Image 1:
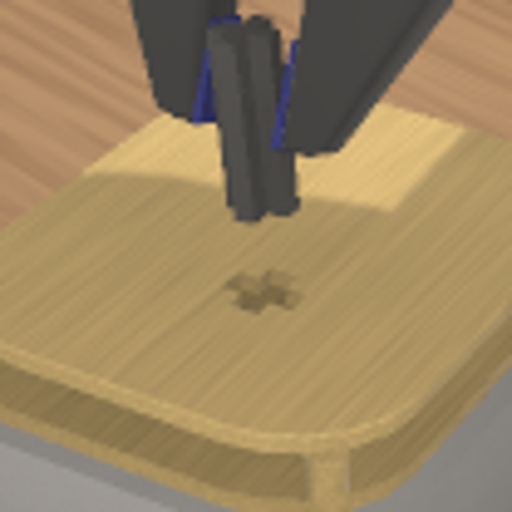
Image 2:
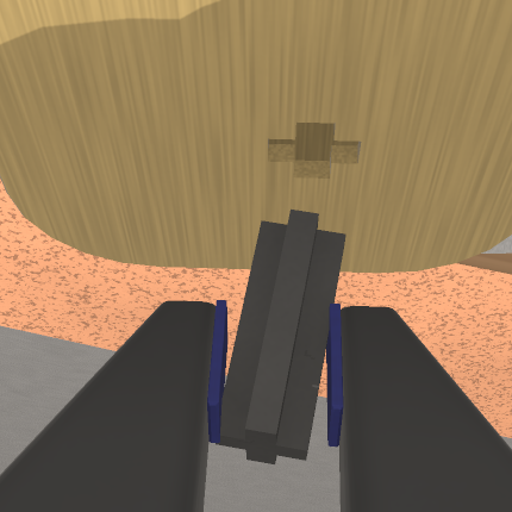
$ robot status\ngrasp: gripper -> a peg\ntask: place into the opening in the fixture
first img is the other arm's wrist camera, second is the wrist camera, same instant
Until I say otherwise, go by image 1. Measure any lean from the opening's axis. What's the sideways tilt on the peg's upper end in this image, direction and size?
Left, 7°
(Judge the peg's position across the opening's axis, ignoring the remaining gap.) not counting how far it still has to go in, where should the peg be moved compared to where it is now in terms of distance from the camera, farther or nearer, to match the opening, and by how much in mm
nearer, 1.4 mm
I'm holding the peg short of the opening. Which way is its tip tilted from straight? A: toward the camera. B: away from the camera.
A
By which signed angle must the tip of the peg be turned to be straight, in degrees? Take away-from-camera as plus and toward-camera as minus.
+5°
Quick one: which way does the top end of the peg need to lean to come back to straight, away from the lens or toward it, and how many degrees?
Toward the lens, 5°
